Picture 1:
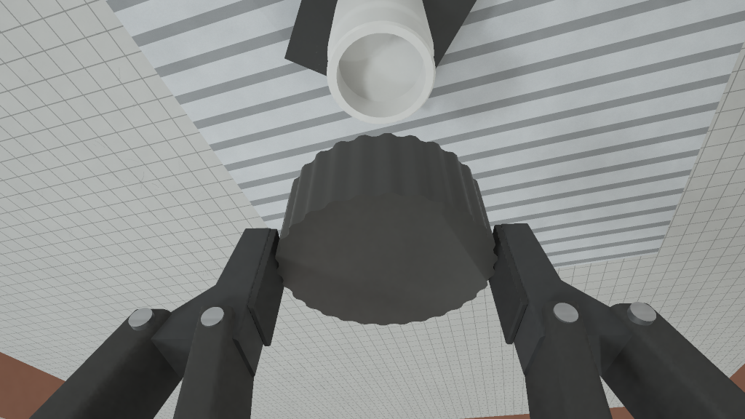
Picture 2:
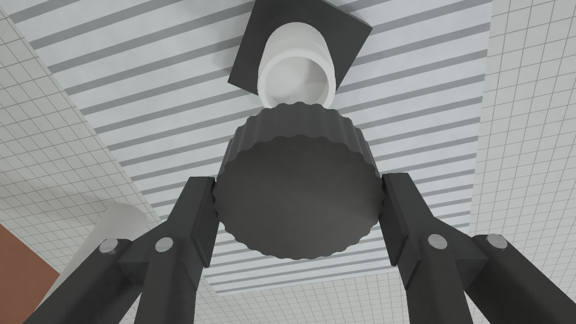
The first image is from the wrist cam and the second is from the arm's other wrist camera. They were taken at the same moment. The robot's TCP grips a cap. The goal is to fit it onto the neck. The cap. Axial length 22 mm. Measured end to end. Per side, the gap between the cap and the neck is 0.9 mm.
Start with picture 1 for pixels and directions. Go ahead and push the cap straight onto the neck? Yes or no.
Yes. It's lined up and straight, so guide it straight on.
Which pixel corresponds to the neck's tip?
[381, 78]
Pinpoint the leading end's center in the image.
[384, 212]
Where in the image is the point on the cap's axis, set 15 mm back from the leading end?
[385, 251]
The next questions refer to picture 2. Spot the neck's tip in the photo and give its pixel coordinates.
[296, 89]
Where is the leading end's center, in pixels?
[297, 168]
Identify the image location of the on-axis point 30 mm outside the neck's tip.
[296, 109]
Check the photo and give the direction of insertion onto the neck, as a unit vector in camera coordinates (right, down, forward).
[0.02, -0.58, 0.81]
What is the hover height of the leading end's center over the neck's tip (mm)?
85.2 mm
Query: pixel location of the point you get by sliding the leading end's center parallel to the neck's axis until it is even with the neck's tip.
[296, 88]
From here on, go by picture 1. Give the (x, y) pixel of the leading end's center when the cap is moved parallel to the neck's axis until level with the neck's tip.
[381, 79]
